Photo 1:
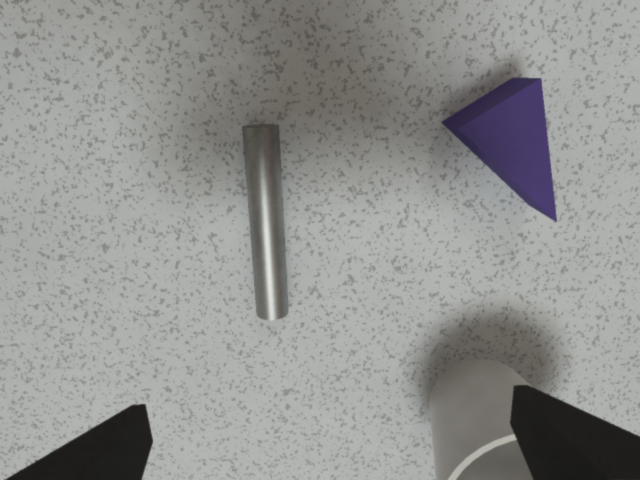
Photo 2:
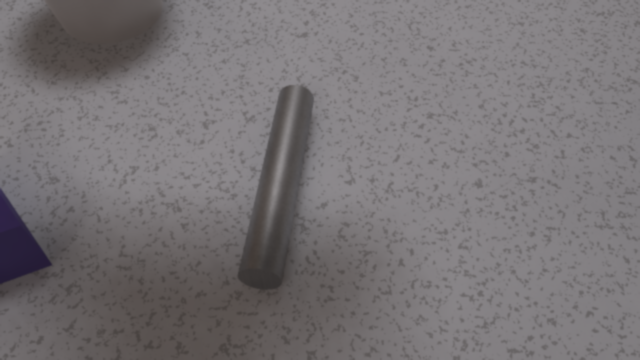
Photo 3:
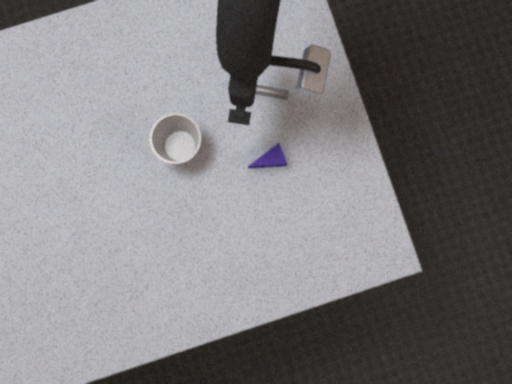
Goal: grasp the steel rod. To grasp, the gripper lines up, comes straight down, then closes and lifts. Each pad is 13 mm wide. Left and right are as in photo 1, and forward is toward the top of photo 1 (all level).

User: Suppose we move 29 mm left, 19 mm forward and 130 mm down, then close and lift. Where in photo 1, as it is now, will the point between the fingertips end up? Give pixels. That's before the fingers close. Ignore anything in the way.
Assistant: [267, 220]

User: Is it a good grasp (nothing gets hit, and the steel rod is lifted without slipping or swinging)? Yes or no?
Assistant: Yes

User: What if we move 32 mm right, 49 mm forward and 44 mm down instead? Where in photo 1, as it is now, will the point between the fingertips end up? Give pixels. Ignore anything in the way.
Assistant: [419, 207]

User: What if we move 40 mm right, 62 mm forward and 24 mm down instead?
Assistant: [464, 183]

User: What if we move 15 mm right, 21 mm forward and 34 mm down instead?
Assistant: [370, 296]

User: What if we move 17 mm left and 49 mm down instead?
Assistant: [282, 328]

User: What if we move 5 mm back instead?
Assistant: [328, 429]

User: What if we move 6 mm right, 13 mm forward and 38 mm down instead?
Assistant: [344, 311]

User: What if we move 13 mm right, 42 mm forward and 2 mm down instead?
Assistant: [379, 276]

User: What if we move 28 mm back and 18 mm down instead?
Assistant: [328, 446]
